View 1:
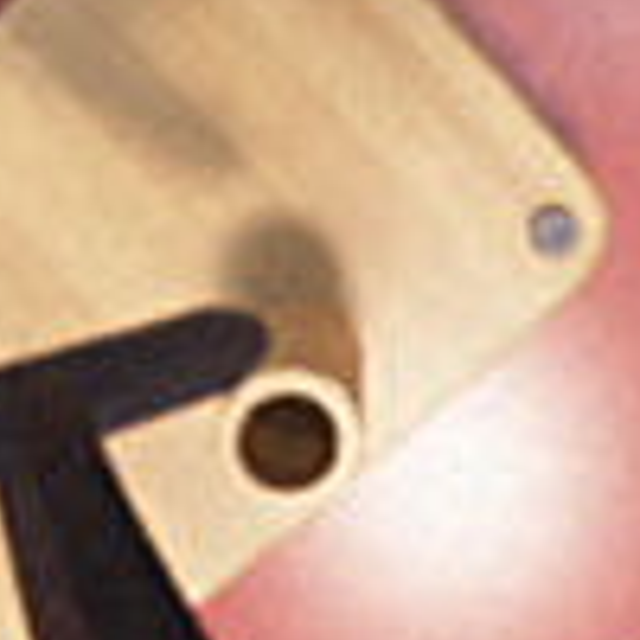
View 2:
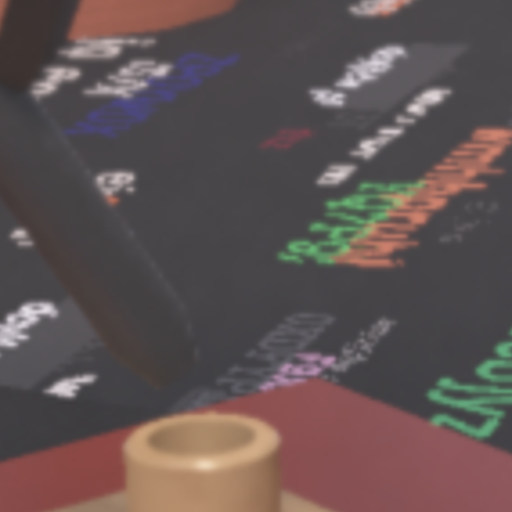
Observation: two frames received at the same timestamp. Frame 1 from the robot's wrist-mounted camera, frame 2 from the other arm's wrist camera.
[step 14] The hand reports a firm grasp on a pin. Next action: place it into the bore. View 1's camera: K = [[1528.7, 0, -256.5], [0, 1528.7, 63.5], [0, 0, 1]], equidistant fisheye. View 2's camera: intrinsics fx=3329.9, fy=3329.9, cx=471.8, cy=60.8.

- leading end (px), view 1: [249, 338]
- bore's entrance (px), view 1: [288, 443]
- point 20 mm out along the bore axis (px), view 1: [271, 547]
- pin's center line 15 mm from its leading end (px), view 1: [112, 383]
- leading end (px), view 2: [178, 373]
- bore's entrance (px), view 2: [201, 437]
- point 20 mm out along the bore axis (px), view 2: [190, 183]
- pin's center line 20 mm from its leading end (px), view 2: [31, 165]
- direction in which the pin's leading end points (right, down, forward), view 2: [0.56, 0.82, 0.14]
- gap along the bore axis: 2 mm
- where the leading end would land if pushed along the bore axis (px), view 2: [179, 399]
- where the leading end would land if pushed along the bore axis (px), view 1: [251, 330]

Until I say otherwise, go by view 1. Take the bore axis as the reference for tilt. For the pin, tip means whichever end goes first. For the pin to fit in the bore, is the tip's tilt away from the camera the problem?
No

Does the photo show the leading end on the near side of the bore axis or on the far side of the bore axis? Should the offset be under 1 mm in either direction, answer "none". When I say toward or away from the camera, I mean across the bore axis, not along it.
near side

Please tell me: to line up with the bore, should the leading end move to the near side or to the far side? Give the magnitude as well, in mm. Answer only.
far side, 8 mm
